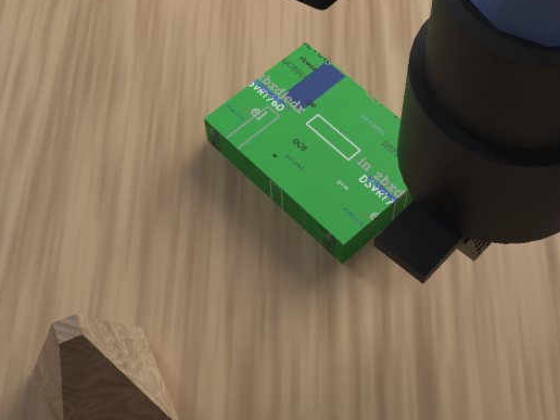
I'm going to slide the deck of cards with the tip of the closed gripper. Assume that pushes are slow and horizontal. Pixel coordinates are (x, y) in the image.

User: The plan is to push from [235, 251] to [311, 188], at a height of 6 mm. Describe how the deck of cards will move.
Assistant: It slides, and turns counterclockwise by about 10° (seen from above).
